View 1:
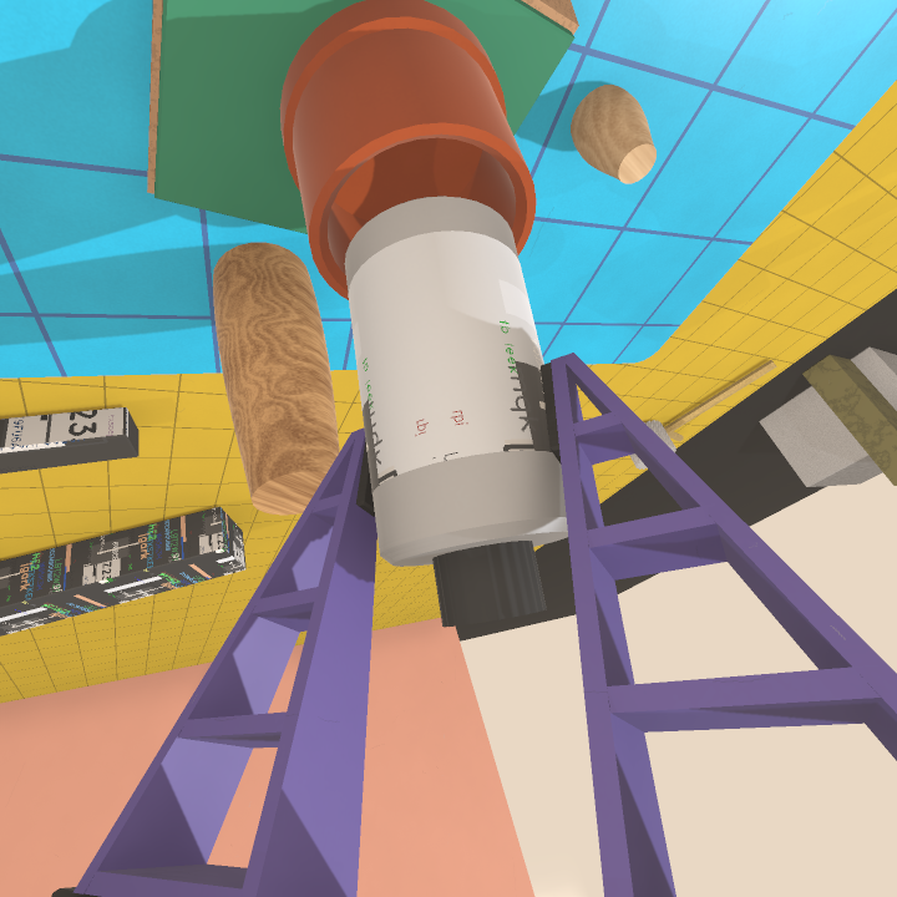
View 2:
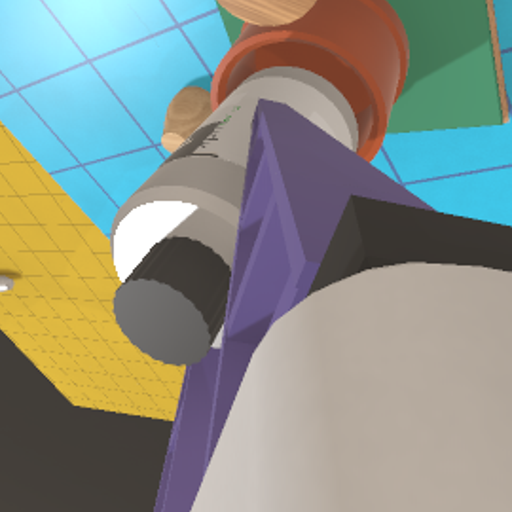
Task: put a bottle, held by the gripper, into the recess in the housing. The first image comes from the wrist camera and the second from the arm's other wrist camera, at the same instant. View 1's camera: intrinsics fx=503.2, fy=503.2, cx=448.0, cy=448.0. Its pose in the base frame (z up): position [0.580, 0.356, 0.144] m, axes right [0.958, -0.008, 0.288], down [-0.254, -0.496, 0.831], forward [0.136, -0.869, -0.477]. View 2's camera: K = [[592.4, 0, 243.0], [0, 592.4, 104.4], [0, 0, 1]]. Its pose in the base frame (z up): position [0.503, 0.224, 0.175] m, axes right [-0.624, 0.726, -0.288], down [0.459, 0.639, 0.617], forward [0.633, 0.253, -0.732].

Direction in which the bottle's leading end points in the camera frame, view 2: [0.36, -0.40, 0.84]
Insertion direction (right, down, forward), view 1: [-0.24, -0.89, 0.39]
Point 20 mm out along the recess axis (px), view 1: (446, 305)
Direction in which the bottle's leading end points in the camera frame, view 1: [-0.16, -0.94, 0.29]
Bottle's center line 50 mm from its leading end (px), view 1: (467, 469)
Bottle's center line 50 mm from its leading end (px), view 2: (223, 229)
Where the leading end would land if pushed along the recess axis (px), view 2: (298, 114)
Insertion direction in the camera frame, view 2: [0.33, -0.53, 0.79]
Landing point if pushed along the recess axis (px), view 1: (423, 234)
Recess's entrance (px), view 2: (294, 113)
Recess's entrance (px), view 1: (426, 237)
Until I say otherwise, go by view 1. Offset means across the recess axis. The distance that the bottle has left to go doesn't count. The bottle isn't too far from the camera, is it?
No, it isn't.
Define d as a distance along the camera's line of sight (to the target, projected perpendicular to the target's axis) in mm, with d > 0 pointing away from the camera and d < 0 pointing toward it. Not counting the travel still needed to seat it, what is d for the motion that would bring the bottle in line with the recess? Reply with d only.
1.1
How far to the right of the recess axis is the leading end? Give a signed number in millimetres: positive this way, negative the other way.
-0.5
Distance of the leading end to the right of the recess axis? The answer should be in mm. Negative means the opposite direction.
-0.5
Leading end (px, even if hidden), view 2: (292, 126)
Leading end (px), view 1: (429, 254)
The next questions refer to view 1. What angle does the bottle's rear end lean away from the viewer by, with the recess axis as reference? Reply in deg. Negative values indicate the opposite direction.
+6
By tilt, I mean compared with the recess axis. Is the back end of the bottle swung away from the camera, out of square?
Yes
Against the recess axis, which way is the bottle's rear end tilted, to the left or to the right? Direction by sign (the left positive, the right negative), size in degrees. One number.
+5
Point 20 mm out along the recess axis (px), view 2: (275, 154)
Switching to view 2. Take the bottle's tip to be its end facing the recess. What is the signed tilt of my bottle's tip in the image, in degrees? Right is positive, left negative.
5°
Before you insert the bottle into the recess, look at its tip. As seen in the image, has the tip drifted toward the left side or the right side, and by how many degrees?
The right side, 5 degrees
